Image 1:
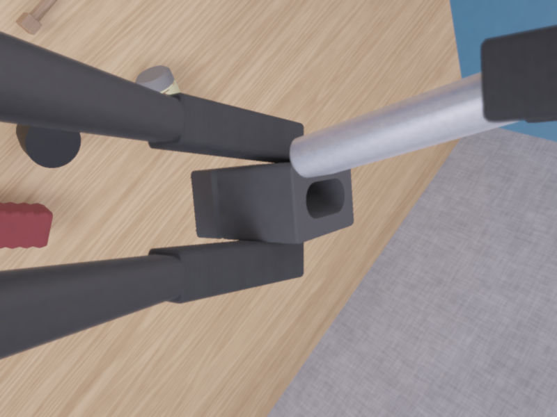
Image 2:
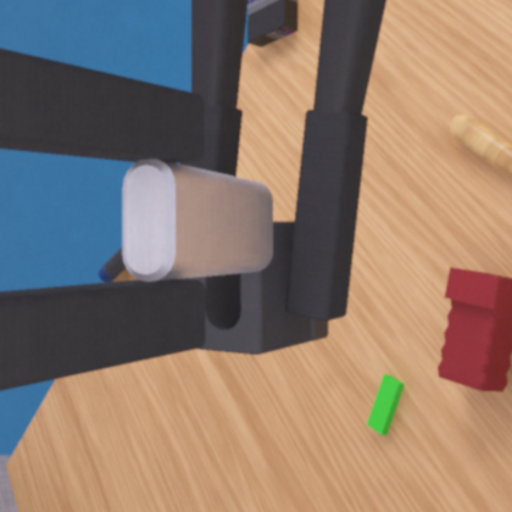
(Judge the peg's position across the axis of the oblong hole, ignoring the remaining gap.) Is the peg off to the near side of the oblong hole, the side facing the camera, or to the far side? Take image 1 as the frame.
near
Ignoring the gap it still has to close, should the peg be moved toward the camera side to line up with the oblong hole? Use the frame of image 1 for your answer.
No
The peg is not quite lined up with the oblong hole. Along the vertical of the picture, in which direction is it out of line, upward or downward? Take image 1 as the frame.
Upward
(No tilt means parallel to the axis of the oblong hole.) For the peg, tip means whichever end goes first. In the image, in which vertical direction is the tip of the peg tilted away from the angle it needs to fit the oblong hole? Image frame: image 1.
Down
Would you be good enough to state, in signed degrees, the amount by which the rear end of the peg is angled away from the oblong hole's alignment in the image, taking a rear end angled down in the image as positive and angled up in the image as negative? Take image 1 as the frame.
-11.3°
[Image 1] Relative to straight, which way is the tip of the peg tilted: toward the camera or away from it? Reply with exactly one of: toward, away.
away
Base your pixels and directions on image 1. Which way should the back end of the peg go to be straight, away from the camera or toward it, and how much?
Away from the camera, 1.9 degrees.
